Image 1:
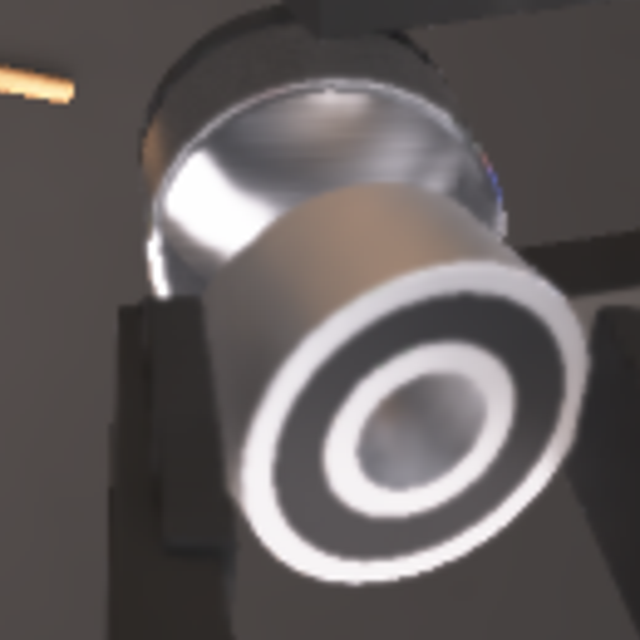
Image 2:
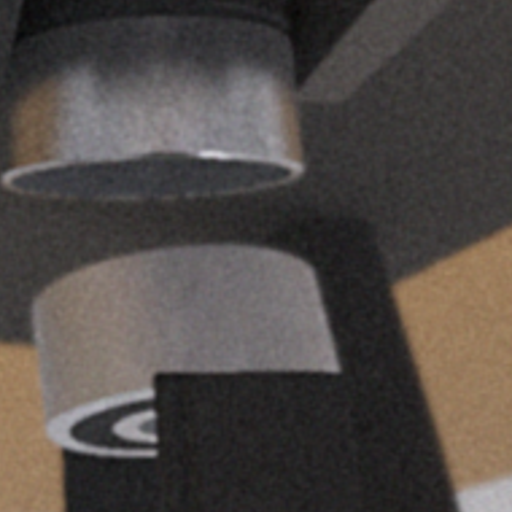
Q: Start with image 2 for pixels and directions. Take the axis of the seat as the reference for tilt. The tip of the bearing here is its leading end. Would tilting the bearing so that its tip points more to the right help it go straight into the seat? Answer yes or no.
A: yes
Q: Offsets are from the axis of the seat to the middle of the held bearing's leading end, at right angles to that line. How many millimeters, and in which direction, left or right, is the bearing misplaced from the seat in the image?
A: 2.0 mm, right
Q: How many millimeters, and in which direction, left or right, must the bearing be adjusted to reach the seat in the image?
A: 2.0 mm, left
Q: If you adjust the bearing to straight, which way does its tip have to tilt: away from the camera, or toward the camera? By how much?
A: Toward the camera, 17 degrees
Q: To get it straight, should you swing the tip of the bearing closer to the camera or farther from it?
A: closer
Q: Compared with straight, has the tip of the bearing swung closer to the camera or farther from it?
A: farther
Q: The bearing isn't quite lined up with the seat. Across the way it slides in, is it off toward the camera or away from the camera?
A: away
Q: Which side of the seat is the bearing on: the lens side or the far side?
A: the far side
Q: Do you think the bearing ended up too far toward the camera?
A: No
